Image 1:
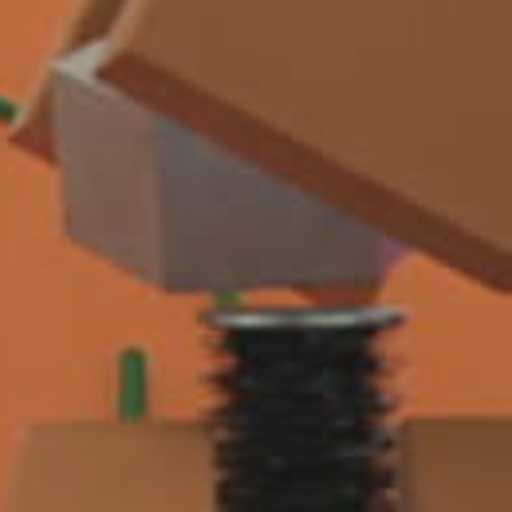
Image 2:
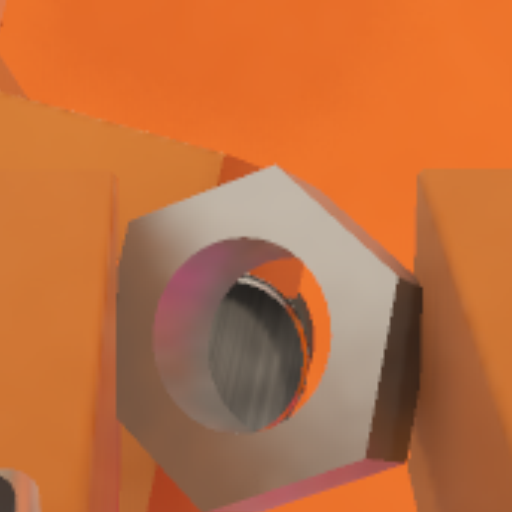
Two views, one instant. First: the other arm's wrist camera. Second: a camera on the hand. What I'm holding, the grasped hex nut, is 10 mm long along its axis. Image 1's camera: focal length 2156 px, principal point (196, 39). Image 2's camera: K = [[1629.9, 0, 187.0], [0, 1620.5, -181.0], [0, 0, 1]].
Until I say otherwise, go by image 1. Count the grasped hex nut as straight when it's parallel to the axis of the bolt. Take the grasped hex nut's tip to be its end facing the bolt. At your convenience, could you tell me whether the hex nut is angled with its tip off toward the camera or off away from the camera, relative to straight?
Away
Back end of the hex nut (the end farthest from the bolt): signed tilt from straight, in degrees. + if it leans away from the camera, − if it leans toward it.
-20.4°
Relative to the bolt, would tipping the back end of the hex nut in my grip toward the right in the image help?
Yes
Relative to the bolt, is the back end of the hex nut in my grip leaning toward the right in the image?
No
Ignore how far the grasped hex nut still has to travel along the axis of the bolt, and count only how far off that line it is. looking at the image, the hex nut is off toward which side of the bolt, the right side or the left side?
the left side
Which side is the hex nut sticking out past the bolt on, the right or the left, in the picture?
left
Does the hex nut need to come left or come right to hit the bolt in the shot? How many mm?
Right, 2.0 mm
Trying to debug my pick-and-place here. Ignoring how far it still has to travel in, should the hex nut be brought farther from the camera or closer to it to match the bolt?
Closer
